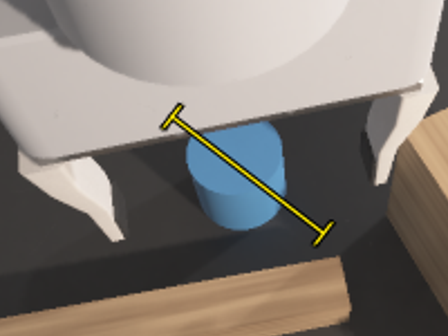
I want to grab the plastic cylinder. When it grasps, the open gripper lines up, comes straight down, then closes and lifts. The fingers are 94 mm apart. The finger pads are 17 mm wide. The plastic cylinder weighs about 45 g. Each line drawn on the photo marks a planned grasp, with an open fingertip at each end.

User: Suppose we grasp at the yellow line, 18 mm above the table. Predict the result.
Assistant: It's held firmly, and lifts cleanly.
